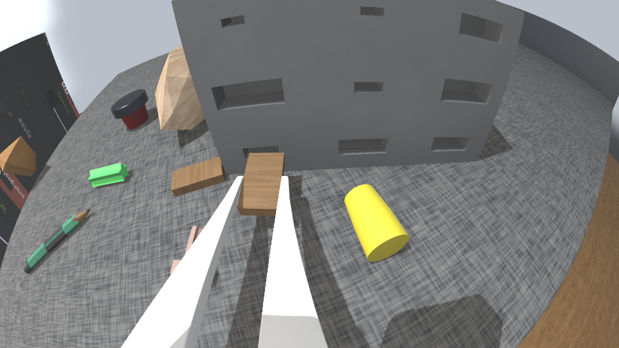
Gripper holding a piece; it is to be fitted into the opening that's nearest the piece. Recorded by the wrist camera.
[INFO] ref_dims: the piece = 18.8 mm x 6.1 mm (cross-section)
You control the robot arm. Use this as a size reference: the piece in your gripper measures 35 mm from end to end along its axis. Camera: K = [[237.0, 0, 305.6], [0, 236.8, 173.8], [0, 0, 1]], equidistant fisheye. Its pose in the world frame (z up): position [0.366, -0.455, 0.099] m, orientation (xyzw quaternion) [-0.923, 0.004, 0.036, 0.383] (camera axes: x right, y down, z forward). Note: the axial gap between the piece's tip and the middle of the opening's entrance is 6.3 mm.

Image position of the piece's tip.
(267, 156)
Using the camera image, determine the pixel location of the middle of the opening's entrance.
(261, 152)
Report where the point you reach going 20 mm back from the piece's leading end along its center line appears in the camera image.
(262, 185)
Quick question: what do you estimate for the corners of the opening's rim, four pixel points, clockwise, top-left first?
(242, 148), (277, 145), (279, 156), (245, 158)
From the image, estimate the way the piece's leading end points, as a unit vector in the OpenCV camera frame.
[0.00, -0.75, 0.66]
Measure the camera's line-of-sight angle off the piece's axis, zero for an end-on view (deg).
45
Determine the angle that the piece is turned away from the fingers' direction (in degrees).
16
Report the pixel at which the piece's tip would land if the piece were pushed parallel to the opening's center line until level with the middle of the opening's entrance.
(268, 149)
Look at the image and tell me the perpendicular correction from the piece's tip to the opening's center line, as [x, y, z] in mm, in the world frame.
[-4.7, -0.1, -1.9]
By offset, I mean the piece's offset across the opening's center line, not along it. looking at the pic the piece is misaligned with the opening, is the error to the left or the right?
to the right
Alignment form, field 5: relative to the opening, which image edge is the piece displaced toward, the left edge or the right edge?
Right edge
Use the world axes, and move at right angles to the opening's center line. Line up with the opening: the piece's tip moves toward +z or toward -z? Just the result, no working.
-z
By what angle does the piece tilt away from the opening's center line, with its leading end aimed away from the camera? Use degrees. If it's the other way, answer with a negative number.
-4
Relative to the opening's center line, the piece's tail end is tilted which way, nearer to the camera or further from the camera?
further
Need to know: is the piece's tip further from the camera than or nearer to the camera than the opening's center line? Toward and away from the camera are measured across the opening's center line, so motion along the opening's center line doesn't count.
nearer
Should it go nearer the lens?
No
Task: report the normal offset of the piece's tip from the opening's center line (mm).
5.0
